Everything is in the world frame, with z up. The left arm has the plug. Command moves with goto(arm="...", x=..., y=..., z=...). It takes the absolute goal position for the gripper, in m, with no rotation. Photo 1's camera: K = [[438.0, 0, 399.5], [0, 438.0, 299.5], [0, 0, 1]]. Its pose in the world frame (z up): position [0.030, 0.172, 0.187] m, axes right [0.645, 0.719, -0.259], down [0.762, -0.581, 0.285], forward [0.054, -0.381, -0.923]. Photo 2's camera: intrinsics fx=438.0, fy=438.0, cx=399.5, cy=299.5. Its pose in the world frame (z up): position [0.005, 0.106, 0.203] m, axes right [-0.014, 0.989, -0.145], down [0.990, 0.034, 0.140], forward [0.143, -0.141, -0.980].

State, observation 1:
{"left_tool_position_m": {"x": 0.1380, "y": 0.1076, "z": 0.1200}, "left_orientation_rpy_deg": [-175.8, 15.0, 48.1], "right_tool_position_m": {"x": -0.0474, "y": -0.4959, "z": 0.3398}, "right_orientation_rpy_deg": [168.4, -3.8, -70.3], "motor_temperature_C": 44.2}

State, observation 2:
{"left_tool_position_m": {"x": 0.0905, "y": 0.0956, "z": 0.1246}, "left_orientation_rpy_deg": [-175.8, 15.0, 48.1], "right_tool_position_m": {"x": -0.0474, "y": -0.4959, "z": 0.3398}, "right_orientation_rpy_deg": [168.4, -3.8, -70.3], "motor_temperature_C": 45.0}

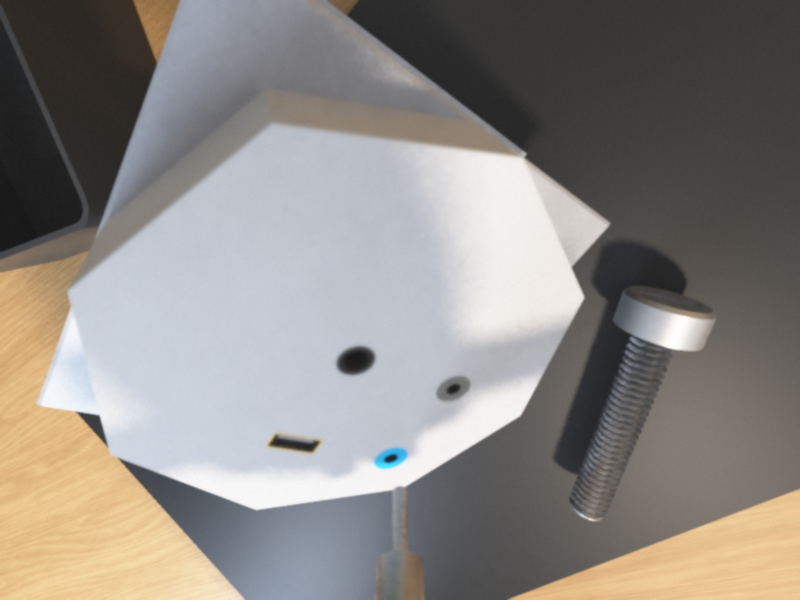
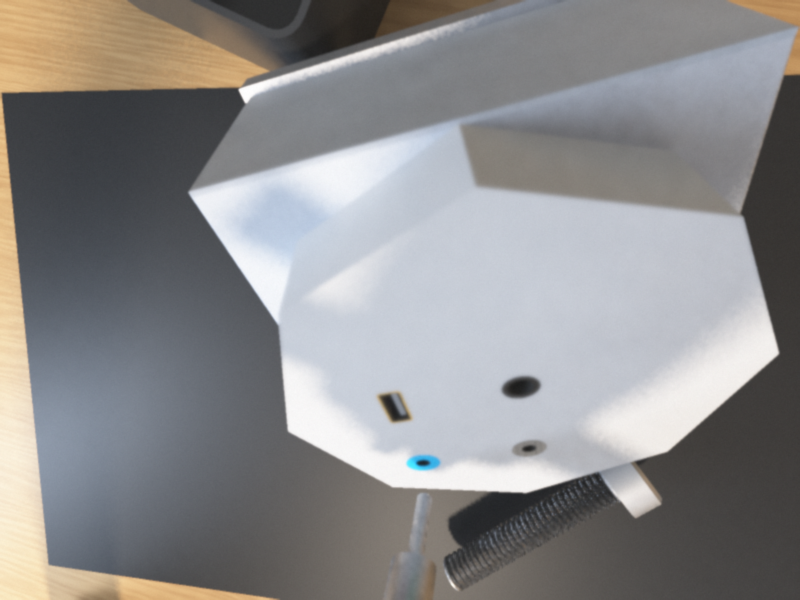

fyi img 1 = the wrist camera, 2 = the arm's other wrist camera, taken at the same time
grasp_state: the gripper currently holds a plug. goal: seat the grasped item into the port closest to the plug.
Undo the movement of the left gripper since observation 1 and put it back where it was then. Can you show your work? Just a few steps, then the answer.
Now at {"x": 0.0905, "y": 0.0956, "z": 0.1246}
Move by {"x": 0.0475, "y": 0.0120, "z": -0.0046}
x: 0.0905 + 0.0475 = 0.1380
y: 0.0956 + 0.0120 = 0.1076
z: 0.1246 - 0.0046 = 0.1200
Answer: goto(arm="left", x=0.1380, y=0.1076, z=0.1200)
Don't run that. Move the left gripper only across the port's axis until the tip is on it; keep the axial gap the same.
goto(arm="left", x=0.0904, y=0.0956, z=0.1247)
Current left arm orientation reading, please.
[-175.8, 15.0, 48.1]
